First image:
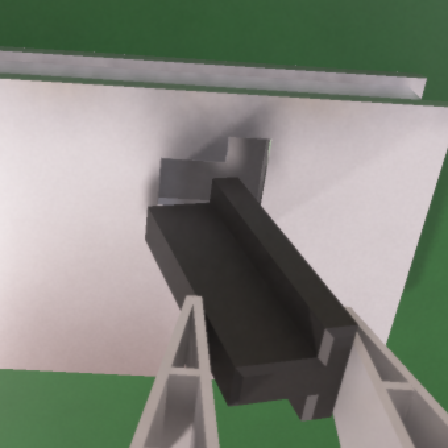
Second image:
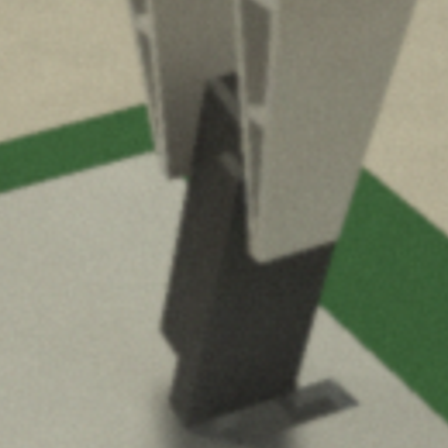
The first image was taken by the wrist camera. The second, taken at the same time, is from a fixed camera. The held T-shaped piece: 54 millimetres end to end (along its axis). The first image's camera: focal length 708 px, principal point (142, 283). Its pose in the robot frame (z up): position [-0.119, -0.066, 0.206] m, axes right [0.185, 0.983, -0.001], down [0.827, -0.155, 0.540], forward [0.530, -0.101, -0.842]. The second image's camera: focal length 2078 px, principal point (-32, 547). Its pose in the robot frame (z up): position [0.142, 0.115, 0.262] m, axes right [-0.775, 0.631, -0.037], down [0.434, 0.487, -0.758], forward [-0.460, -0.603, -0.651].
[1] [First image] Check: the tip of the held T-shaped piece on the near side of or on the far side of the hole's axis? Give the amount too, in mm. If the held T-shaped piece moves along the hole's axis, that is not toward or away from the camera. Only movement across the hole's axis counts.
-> far side, 5.4 mm
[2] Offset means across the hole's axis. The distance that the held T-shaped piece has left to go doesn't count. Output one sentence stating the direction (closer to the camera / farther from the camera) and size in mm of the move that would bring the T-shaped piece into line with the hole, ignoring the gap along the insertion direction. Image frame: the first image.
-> Move it 5.4 mm closer to the camera.
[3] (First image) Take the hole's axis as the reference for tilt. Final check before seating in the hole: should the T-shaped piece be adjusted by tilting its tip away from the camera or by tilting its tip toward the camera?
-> It should be adjusted by tilting its tip 5° away from the camera.
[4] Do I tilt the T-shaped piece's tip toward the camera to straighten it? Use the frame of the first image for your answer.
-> No.
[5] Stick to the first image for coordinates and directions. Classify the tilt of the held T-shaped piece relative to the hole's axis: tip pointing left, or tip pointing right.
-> left
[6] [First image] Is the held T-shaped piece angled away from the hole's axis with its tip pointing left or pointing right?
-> left
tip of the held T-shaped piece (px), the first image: (187, 217)
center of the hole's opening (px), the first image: (211, 185)
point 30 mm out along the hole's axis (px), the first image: (224, 257)
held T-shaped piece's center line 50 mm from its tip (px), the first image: (282, 368)
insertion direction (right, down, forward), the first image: [0.00, -0.54, 0.84]
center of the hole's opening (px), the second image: (260, 386)
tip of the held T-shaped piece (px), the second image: (209, 371)
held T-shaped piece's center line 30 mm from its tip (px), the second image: (239, 235)
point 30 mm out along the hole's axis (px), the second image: (271, 221)
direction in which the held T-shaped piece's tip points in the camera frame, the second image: [-0.05, 0.58, 0.81]
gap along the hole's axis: 2.5 mm
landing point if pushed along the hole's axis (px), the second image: (208, 383)
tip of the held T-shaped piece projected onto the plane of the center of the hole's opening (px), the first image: (187, 212)
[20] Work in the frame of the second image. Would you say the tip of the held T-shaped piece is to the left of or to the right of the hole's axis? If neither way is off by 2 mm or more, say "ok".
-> left
